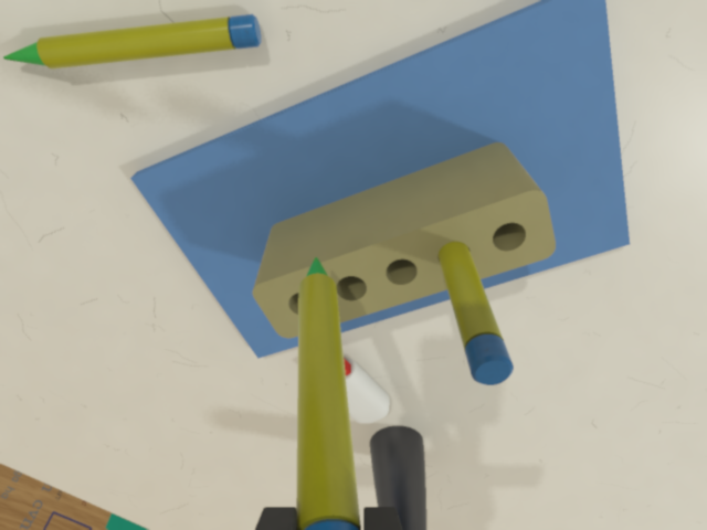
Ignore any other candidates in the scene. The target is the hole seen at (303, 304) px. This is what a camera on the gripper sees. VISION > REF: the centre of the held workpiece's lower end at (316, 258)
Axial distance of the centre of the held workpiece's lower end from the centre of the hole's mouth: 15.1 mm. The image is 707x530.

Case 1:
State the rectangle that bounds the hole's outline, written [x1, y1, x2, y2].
[288, 292, 318, 315]

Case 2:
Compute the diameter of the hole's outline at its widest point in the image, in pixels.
30

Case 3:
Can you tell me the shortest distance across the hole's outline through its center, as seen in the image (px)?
23

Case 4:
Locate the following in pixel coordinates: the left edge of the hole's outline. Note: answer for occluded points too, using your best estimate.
(288, 302)

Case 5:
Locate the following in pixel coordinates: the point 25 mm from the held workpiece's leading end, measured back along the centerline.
(318, 306)

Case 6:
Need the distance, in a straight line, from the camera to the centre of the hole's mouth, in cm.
18.3 cm

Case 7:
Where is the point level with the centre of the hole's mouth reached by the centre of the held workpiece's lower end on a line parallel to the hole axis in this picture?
(319, 235)

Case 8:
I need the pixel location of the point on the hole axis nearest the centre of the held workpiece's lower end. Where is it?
(299, 330)

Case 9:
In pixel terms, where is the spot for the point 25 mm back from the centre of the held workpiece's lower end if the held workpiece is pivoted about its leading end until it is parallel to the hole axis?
(310, 307)

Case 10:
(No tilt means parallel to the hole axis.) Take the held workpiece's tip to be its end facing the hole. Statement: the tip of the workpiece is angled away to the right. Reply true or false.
false

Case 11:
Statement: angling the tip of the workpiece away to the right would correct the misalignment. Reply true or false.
true

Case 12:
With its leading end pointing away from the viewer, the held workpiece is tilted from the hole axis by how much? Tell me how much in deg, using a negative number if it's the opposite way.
1

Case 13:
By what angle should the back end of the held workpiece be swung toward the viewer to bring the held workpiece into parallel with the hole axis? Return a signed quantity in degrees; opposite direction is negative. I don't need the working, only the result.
-1

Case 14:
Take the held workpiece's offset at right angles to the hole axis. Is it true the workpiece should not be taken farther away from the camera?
No

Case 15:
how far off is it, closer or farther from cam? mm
closer, 31 mm
